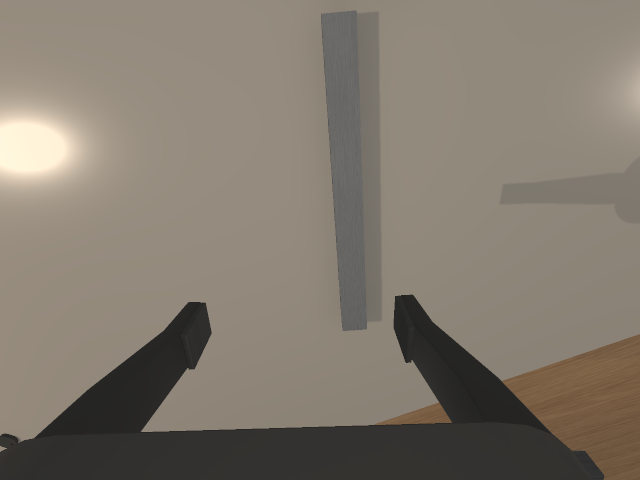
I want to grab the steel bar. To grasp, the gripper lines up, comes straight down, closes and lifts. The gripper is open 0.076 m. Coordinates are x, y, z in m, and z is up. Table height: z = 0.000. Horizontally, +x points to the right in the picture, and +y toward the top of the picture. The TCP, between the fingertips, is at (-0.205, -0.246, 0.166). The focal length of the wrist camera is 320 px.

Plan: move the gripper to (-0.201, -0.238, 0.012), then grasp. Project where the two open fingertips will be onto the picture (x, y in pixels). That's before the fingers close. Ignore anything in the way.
(269, 201) and (359, 197)

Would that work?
No
